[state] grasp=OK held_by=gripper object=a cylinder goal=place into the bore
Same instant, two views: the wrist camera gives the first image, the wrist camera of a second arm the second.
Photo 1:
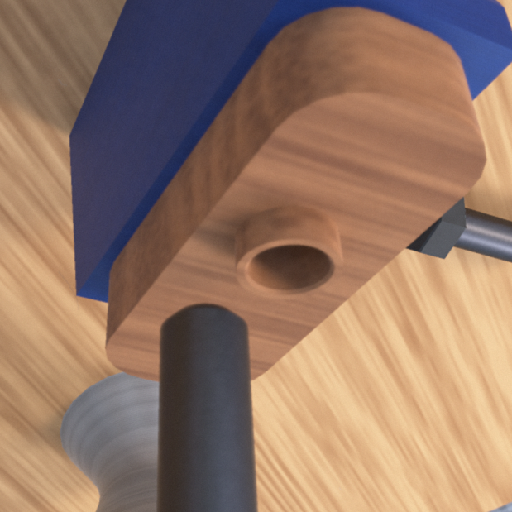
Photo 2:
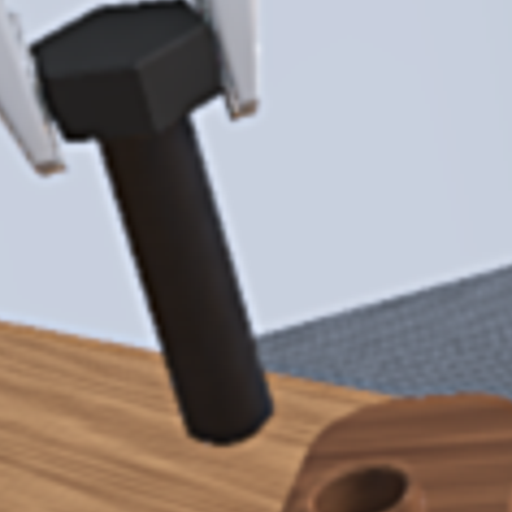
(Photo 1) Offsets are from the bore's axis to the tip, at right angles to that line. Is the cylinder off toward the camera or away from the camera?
toward the camera
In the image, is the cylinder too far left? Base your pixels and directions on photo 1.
Yes
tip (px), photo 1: (203, 319)
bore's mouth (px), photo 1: (289, 270)
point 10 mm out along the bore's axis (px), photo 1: (294, 325)
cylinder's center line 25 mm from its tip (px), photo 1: (207, 490)
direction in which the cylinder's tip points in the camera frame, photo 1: [-0.03, -0.78, 0.62]
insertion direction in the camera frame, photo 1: [-0.03, -0.78, 0.62]
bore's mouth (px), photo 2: (358, 493)
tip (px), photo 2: (233, 429)
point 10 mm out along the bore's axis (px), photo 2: (342, 432)
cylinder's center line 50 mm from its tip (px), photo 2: (135, 99)
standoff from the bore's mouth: 12.1 mm
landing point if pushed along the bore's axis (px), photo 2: (254, 502)
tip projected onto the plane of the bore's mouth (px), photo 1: (202, 250)
